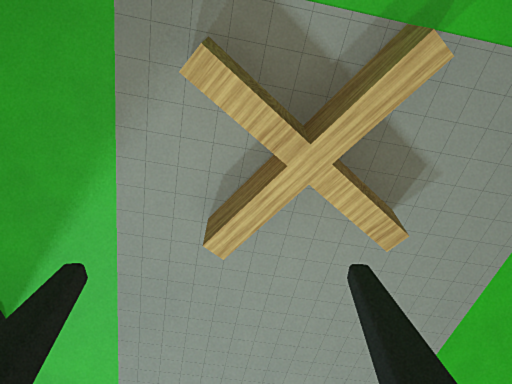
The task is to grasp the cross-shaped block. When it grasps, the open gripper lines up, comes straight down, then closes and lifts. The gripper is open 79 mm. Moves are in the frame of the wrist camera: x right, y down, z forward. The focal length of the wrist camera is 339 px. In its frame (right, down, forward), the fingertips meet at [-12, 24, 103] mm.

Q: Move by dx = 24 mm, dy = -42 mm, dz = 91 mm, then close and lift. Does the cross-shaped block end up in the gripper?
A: Yes

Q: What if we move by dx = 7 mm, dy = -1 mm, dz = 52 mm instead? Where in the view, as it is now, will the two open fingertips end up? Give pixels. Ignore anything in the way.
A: [158, 243] and [331, 243]

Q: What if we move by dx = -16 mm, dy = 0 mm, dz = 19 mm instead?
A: [68, 259] and [289, 259]

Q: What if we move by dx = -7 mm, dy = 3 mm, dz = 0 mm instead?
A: [63, 281] and [325, 282]

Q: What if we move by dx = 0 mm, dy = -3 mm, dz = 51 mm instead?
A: [142, 238] and [317, 239]

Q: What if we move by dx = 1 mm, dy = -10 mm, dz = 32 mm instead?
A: [130, 226] and [329, 226]

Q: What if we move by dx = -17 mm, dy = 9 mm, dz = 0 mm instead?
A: [30, 301] and [292, 301]

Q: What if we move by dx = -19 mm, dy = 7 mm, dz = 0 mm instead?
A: [23, 293] and [285, 294]

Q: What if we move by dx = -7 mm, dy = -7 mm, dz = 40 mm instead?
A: [118, 233] and [306, 234]
